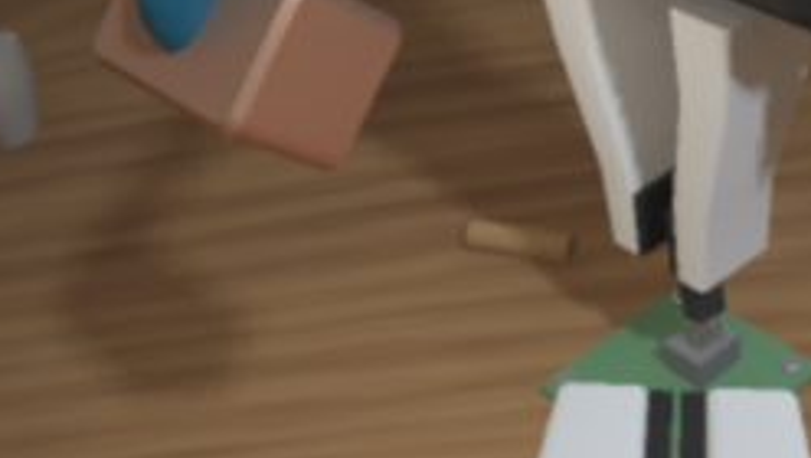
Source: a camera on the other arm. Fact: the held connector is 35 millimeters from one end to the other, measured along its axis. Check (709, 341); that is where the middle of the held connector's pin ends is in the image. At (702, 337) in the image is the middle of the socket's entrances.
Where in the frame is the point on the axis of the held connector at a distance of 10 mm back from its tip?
(703, 304)
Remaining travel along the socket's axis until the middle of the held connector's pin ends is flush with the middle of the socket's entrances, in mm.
3 mm
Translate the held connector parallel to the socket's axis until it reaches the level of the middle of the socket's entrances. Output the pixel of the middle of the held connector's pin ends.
(710, 348)
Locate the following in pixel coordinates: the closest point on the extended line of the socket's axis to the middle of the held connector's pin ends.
(701, 329)
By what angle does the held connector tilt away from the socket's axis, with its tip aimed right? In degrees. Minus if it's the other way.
5
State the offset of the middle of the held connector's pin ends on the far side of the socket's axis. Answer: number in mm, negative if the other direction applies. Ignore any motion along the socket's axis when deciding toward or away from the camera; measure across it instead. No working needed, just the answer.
-4
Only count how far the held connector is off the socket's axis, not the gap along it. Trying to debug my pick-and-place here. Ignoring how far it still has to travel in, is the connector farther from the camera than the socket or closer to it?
Closer
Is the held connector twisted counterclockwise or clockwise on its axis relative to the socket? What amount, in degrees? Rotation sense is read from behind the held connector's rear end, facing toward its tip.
Can't tell exactly from this view: somewhere between 27 degrees clockwise and 18 degrees counterclockwise. A closer look or another angle would help.
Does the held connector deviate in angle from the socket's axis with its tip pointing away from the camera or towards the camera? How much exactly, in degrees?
18 degrees towards
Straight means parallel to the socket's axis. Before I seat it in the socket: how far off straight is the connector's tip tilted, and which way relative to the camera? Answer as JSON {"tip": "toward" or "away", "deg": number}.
{"tip": "toward", "deg": 18}
